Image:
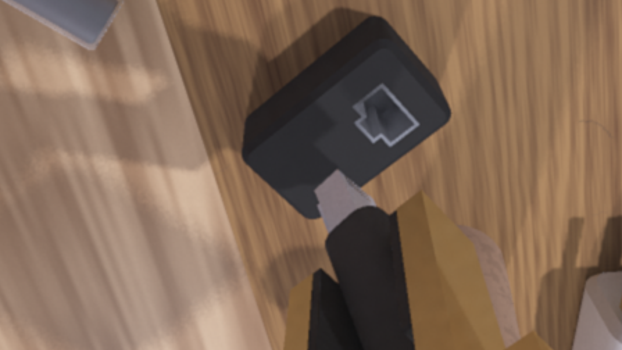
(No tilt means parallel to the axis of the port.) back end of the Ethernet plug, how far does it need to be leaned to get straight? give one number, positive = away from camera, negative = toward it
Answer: -5°
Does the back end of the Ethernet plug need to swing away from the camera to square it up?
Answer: No
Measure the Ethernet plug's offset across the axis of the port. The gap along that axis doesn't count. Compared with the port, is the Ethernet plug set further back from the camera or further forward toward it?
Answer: Further back
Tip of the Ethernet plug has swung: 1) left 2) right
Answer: 1
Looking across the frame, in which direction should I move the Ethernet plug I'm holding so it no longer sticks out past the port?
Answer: To the right.
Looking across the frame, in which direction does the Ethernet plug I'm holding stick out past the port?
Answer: To the left.
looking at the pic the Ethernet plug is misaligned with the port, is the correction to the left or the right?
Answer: to the right
